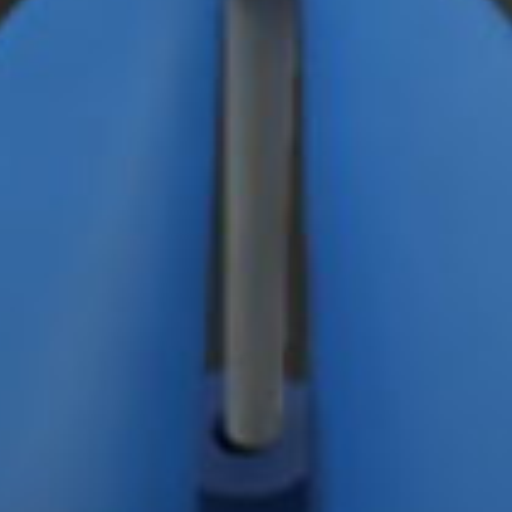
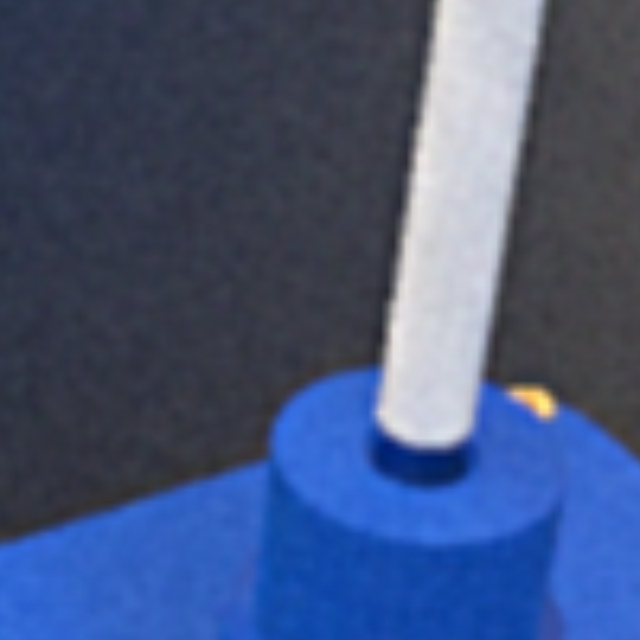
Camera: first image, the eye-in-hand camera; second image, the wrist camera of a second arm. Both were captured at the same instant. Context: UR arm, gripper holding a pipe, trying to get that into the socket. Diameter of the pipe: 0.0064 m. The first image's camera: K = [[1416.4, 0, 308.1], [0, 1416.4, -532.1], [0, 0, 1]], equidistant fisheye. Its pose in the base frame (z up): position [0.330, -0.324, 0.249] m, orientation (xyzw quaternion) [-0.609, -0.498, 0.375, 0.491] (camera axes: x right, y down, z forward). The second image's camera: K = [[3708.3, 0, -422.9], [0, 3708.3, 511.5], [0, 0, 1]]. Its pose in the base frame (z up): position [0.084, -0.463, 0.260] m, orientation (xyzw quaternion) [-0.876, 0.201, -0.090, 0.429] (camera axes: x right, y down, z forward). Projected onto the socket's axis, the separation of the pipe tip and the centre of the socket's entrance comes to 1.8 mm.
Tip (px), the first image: x=253, y=426
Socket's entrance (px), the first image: x=241, y=430
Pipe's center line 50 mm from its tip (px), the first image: x=259, y=122
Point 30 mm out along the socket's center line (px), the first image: x=243, y=267
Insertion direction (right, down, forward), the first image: [-0.03, 0.97, 0.24]
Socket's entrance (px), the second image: x=420, y=452
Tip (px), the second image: x=425, y=417
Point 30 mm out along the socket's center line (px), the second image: x=479, y=79
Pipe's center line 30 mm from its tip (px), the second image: x=484, y=42
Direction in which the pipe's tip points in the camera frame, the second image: [0.01, 0.79, 0.62]
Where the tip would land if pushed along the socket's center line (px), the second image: x=422, y=439
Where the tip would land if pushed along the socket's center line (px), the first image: x=253, y=435
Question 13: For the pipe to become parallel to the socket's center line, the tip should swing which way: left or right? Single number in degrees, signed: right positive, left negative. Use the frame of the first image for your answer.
0
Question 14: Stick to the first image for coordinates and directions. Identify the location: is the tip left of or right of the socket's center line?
Right
